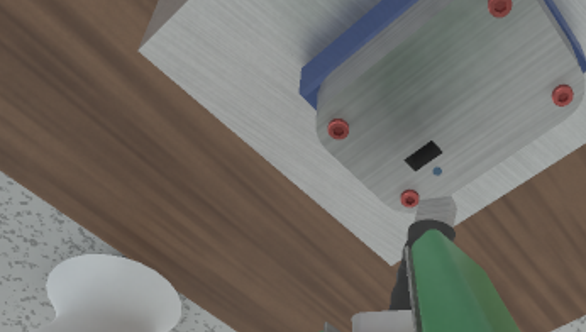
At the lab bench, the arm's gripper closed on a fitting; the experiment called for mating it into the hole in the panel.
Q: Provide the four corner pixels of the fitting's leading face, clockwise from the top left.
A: [419, 199], [452, 195], [457, 207], [425, 210]
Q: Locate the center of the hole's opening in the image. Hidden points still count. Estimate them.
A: [423, 156]
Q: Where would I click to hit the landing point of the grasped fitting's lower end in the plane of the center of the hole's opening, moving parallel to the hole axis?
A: [434, 167]
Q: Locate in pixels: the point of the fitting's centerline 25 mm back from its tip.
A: [414, 304]
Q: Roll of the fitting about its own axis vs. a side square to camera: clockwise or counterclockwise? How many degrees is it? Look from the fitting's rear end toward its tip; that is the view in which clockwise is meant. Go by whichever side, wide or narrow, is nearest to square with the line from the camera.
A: Counterclockwise, 30 degrees
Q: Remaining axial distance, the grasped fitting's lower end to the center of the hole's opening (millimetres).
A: 12 mm
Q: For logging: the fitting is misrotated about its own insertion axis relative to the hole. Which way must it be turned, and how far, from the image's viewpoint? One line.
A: counterclockwise 17 degrees
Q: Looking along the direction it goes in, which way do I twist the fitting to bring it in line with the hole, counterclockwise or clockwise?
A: Twist it 17° counterclockwise.
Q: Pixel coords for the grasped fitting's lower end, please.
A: [438, 203]
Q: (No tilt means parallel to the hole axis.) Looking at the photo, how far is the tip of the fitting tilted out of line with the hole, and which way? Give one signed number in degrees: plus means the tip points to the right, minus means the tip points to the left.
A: 15°
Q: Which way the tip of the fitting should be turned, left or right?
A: It should be turned to the left.
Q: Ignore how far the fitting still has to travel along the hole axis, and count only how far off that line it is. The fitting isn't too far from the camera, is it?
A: Yes, it is.
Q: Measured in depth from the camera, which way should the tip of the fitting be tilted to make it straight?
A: Away from the camera
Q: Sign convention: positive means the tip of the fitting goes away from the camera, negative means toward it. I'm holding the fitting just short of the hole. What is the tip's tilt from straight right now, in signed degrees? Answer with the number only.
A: -9
